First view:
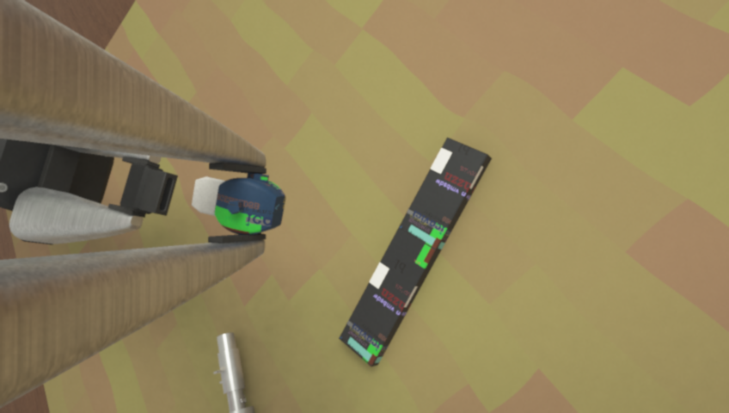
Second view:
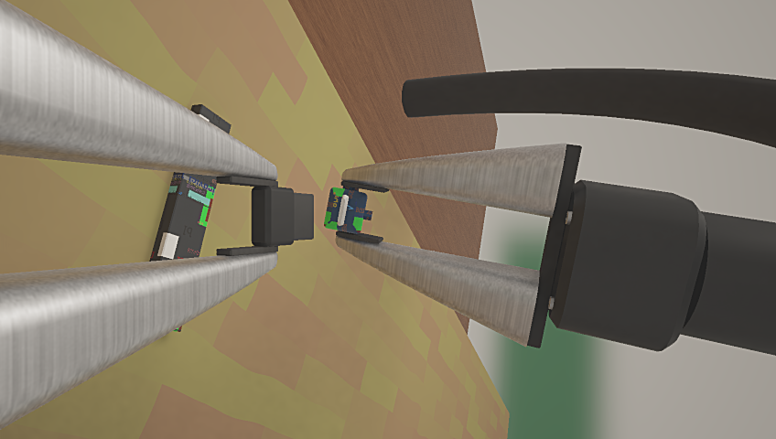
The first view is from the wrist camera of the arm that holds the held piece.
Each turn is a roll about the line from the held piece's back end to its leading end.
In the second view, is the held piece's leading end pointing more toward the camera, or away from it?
Toward
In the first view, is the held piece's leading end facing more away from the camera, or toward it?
Away
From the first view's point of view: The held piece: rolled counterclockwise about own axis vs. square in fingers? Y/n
Yes
